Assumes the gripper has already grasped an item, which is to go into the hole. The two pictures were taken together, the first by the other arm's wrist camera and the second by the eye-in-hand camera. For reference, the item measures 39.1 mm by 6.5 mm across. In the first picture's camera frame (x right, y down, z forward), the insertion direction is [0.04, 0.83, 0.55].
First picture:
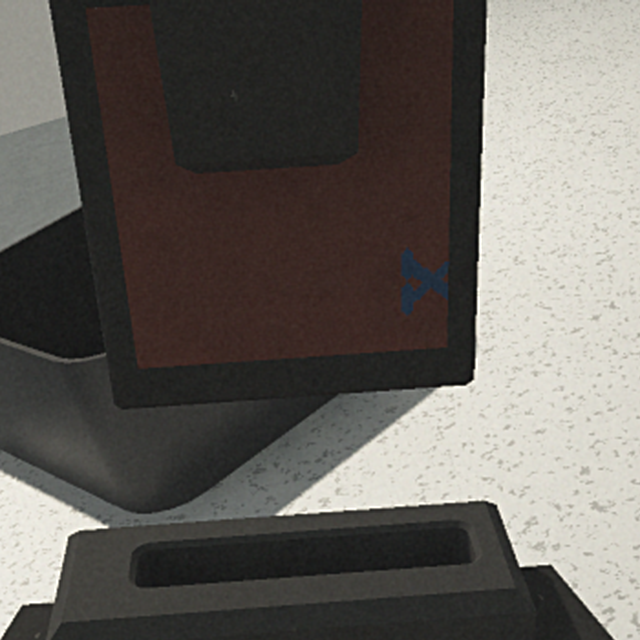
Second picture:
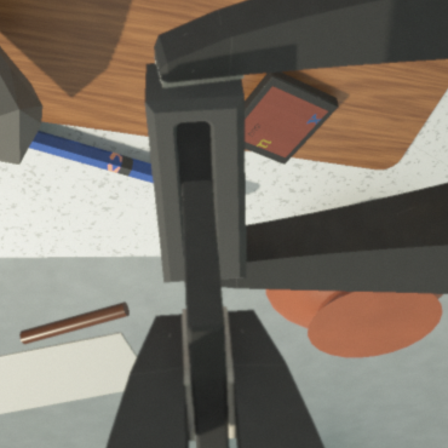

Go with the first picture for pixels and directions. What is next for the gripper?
It's lined up and straight, so guide it straight in.

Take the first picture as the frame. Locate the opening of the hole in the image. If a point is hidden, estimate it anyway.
x=304, y=552

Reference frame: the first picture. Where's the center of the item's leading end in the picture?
x=294, y=387

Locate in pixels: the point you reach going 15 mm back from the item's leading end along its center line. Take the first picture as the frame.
x=286, y=255

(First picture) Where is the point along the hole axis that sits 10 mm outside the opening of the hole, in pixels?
x=300, y=482

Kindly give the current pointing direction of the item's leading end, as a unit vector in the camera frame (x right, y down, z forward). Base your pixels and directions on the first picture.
[0.04, 0.83, 0.55]

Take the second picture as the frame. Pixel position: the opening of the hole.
x=197, y=195

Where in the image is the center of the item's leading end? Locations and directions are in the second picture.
x=201, y=251

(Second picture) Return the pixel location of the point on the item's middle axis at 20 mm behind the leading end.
x=204, y=311

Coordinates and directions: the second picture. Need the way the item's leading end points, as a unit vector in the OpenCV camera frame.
[-0.05, -0.64, 0.76]

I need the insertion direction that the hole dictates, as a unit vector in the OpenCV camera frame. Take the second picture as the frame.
[-0.05, -0.64, 0.76]

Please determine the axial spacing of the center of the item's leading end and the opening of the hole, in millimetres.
22.2

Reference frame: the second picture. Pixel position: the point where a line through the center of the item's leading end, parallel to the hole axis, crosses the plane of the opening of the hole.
x=197, y=195

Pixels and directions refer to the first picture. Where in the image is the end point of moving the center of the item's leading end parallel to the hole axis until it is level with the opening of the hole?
x=304, y=552
